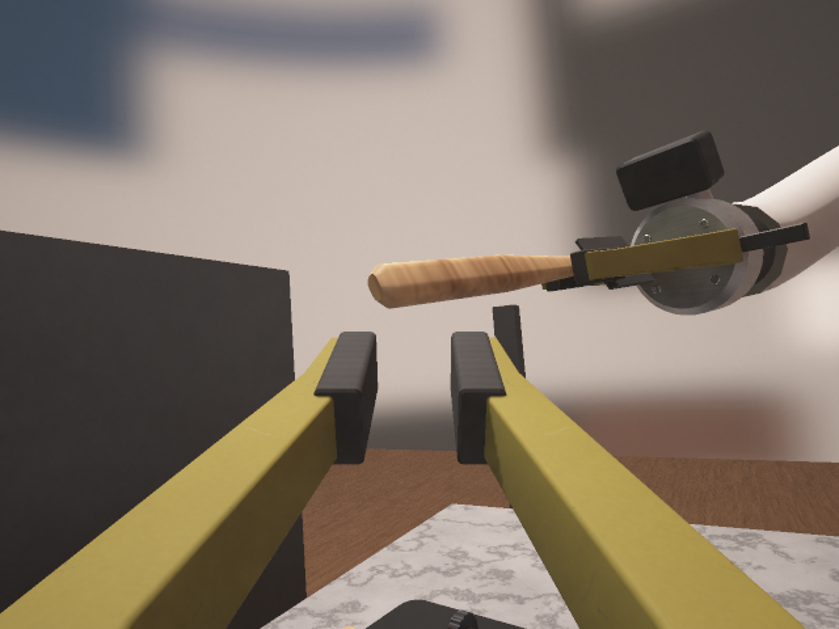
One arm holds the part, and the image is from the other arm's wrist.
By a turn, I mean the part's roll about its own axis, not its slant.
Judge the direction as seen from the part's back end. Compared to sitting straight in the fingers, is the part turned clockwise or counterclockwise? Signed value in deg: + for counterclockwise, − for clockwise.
-28
